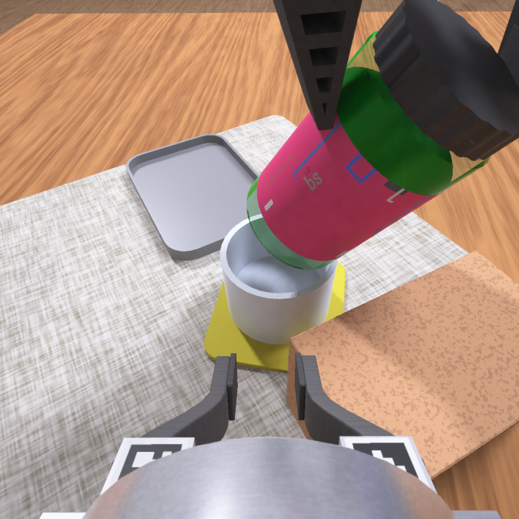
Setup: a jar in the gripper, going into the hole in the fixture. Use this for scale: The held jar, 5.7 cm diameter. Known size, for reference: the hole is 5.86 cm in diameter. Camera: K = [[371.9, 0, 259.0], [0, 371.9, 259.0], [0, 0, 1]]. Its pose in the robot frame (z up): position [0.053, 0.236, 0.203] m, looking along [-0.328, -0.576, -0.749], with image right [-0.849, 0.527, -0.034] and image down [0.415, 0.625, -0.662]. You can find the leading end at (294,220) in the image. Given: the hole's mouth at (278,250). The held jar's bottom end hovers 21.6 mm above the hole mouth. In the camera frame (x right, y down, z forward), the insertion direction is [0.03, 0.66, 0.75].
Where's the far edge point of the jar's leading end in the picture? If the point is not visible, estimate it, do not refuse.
(300,182)
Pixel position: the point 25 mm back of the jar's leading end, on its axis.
(323,194)
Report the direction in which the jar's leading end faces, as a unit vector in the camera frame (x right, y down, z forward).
[-0.45, 0.39, 0.80]
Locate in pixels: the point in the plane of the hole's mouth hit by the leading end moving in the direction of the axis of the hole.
(293,248)
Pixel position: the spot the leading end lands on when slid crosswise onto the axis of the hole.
(278,222)
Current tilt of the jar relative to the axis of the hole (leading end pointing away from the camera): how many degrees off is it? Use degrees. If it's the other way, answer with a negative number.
14
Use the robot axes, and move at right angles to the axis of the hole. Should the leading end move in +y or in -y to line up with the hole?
-y
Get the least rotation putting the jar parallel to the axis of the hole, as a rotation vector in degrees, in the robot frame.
[28, 17, 0]
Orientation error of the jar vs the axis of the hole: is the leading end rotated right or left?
Left
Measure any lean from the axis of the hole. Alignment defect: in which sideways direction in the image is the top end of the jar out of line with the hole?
Right
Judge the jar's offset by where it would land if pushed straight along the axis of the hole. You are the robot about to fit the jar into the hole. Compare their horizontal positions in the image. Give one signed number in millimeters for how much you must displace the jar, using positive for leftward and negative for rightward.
+8 mm
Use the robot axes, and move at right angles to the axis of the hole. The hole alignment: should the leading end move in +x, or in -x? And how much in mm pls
8 mm +x
